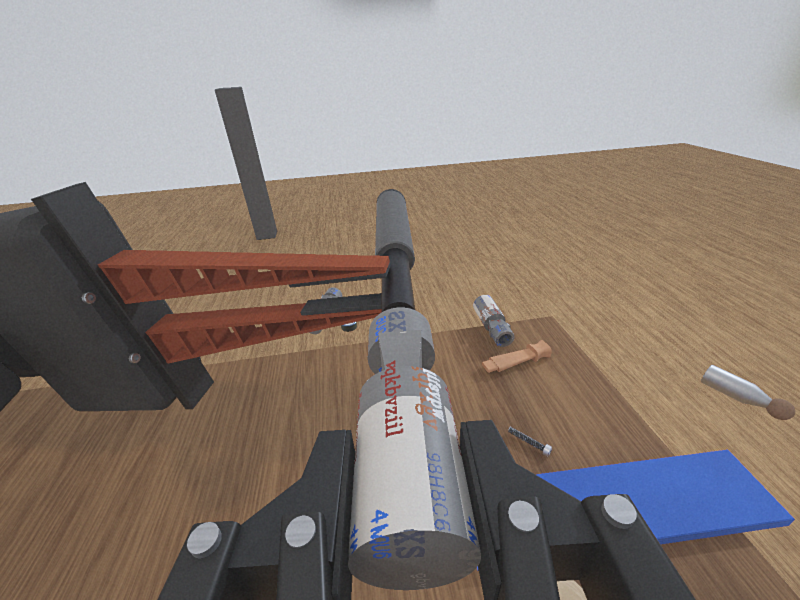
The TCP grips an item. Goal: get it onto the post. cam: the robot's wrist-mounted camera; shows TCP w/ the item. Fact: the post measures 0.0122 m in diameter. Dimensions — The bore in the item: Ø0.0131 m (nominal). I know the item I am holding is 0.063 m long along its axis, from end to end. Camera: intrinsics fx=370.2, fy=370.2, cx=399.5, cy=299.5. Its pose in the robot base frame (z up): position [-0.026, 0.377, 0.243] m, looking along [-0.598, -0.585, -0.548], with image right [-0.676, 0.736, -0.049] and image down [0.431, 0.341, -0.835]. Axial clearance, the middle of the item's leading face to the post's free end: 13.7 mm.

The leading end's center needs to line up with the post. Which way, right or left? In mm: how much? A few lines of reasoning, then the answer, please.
Leading end at x=399, y=332, post at x=398, y=316
Gap along the axis ≈ 13.7 mm
Pushed straight on, it lands at x=398, y=307
Its miss has a component of 0.2 px left
Scale that way ≈ 2.88 px/mm
Offset = 0.2 / 2.88 = 0.1 mm
=> 0.1 mm right

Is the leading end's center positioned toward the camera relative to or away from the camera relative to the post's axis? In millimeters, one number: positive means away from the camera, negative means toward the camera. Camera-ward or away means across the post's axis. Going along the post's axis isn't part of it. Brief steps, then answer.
Leading end at x=399, y=332, post at x=398, y=316
Gap along the axis ≈ 13.7 mm
Pushed straight on, it lands at x=398, y=307
Its miss has a component of 8.7 px toward the camera
Scale that way ≈ 2.36 px/mm
Offset = 8.7 / 2.36 = 3.7 mm
=> -3.7

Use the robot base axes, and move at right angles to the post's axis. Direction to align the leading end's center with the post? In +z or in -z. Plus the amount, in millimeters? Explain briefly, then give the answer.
Move right ≈ 0.1 mm, along [-0.71, 0.71, 0.00]
Move away from the camera ≈ 3.7 mm, along [0.00, 0.00, -1.00]
z: 0.1 × 0.0 + 3.7 × -1.0 = -3.7 mm
=> 3.7 mm -z

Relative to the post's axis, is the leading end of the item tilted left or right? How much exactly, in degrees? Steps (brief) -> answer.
Leading end at x=399, y=332
50 mm back along its center line: x=409, y=487
If it were straight, that would be at x=410, y=486
The difference has a component of 0.4 px left
At about 4.98 px/mm, that's 0.4 / 4.98 = 0.1 mm
Its tail end leans asin(0.1 / 50) = 0° that way
=> 0°

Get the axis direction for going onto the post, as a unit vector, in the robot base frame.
[-0.71, -0.71, 0.00]

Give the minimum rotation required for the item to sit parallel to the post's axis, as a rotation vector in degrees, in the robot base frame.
[0, 0, 0]

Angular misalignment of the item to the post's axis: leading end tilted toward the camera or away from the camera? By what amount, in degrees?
0°

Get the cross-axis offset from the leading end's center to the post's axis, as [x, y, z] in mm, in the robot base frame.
[0.0, 0.1, -3.7]

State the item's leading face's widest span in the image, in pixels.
61

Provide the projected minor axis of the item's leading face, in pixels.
48

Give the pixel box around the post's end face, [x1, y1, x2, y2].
[381, 302, 416, 330]

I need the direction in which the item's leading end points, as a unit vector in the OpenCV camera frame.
[-0.04, -0.55, 0.83]

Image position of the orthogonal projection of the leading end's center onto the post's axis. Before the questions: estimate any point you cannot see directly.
x=400, y=341

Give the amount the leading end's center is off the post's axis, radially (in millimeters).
3.7
